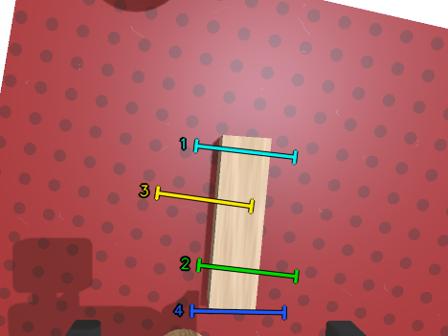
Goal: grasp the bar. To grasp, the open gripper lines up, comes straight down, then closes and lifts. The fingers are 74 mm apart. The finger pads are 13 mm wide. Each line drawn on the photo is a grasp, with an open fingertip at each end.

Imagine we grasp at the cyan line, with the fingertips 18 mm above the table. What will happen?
It's held firmly, and lifts cleanly.
